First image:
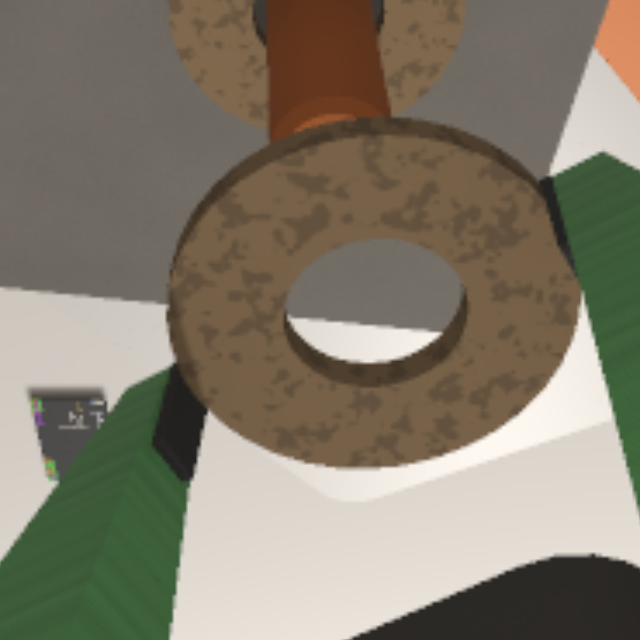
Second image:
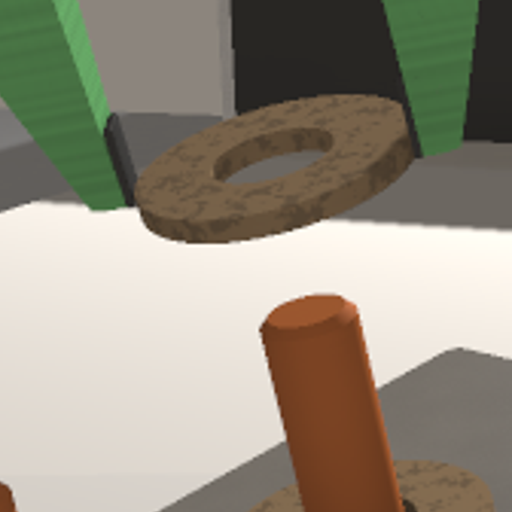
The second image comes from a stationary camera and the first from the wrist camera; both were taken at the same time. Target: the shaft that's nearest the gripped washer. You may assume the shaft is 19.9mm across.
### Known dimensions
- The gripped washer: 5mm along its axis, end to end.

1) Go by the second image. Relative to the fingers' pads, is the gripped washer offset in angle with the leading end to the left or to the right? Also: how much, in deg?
Can't tell exactly from this view: probably between 11° left and 18° right. A closer look or another angle would help.
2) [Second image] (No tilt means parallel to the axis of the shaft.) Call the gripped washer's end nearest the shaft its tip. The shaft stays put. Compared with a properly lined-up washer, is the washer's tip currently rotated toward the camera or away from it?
The tip is rotated 3° away from the camera.
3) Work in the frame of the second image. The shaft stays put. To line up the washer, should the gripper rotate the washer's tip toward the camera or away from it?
Rotate the tip 3° toward the camera.
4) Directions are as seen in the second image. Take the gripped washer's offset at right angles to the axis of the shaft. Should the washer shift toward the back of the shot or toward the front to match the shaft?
Toward the front
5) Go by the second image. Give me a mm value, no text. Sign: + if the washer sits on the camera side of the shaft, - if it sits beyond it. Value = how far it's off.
-6.4
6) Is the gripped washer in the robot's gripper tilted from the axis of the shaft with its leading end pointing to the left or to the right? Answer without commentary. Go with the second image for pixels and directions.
right
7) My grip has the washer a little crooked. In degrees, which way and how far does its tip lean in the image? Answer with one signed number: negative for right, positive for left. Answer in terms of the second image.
-2°
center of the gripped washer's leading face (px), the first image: (373, 292)
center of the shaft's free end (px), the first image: (334, 157)
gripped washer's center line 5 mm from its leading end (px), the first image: (376, 315)
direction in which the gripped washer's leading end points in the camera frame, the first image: [-0.08, -0.47, 0.88]
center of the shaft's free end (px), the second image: (306, 310)
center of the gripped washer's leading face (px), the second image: (278, 178)
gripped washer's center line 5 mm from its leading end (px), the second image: (271, 155)
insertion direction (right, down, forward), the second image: [0.25, 0.89, 0.38]
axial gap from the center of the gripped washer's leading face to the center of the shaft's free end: 2.57 cm
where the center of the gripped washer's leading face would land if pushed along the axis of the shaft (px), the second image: (306, 298)
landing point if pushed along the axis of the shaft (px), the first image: (359, 183)
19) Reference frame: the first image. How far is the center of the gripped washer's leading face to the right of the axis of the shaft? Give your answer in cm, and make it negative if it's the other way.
0.34
